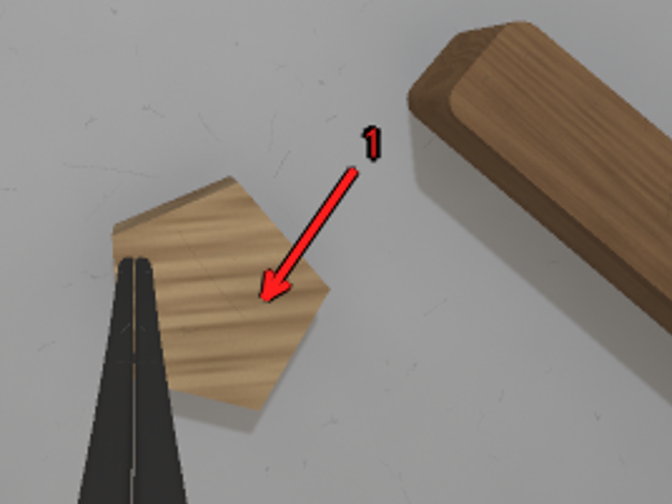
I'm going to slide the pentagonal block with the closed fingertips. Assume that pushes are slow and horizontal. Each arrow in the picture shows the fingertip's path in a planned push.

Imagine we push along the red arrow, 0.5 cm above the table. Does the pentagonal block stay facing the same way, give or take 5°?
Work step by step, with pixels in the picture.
The push goes from [352, 171] to [266, 296].
In the picture, it goes mostly down.
The center of mass is at [209, 289].
The push's line passes right of the center of mass.
Pushing down, right of the center of mass, turns it clockwise.
Answer: No.
